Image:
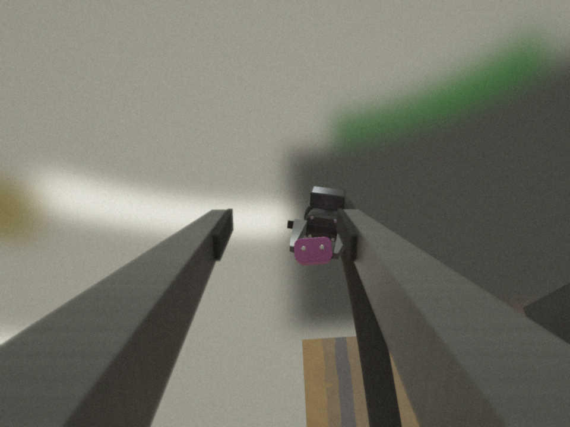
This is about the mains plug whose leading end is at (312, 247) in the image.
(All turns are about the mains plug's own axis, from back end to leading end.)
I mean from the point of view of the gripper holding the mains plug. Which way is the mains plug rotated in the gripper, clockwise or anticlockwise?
clockwise
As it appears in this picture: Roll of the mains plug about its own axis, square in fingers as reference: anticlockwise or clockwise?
anticlockwise
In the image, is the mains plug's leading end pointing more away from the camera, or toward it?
toward
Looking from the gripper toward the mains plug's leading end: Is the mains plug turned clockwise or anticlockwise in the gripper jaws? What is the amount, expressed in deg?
13 deg clockwise
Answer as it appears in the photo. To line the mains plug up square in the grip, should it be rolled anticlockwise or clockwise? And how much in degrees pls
13 deg clockwise
